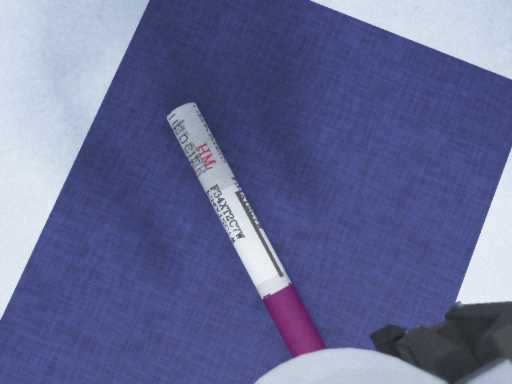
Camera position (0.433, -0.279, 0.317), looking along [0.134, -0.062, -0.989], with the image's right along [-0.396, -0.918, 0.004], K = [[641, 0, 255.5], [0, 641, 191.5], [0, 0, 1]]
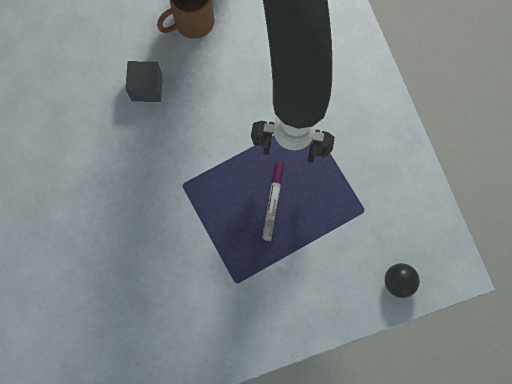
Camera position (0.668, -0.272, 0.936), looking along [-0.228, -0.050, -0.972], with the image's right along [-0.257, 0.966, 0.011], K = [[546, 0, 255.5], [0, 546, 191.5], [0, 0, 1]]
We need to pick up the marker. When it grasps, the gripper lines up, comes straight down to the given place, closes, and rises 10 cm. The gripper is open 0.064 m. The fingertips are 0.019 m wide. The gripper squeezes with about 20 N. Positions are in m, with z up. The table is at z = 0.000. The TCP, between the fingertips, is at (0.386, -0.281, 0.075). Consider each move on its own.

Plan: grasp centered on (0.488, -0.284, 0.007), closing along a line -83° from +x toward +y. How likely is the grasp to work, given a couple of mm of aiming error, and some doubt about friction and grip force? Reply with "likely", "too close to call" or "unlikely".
likely

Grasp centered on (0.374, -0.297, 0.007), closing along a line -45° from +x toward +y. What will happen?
A finger catches its edge, and pushes it aside.

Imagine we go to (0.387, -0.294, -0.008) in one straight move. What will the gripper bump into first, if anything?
The table

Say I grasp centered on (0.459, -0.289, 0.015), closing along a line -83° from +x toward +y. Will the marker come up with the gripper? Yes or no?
No

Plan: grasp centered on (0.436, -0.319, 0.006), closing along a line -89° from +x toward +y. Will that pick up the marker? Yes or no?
No

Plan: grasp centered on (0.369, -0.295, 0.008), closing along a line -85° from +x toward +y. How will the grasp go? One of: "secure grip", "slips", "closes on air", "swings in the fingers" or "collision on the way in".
closes on air

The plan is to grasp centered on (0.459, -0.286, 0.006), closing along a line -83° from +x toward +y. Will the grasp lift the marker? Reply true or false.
true

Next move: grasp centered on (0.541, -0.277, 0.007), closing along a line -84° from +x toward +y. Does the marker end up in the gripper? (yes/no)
no

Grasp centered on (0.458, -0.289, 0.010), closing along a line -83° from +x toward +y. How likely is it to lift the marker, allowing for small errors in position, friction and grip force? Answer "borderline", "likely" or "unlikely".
borderline
